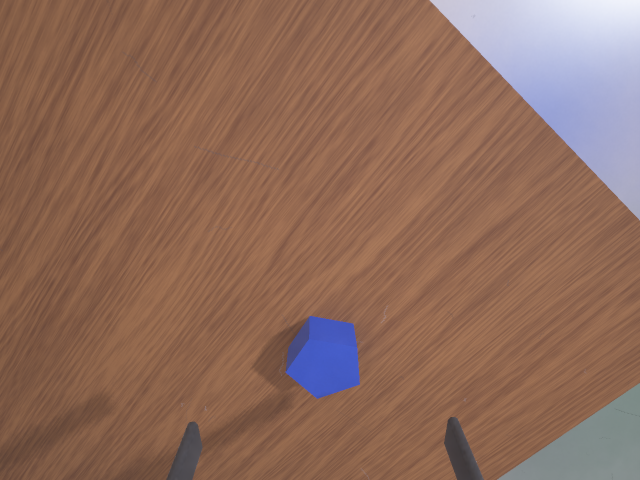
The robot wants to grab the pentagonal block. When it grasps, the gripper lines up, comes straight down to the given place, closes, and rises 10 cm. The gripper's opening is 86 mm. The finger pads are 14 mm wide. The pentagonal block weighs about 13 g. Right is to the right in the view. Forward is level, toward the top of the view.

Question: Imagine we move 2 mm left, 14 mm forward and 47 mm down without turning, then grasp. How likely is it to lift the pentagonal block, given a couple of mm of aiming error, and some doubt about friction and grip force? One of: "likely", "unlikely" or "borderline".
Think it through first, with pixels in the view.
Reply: Open fingertips: (222, 320) and (409, 317)
Their height above the table: 7 mm
Way in: clear.
The fingers overlap it by 10 mm from their tips.
They only catch its edge, so the first finger pushes it aside.
Answer: unlikely

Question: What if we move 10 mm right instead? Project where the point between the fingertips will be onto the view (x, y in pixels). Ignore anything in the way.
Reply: (351, 431)

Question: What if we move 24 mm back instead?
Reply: (322, 476)

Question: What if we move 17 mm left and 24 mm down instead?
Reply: (281, 381)

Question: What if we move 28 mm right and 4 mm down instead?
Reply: (399, 421)

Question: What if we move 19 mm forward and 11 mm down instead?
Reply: (322, 368)

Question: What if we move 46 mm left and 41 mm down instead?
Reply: (222, 352)

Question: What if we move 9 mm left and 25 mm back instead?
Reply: (300, 478)
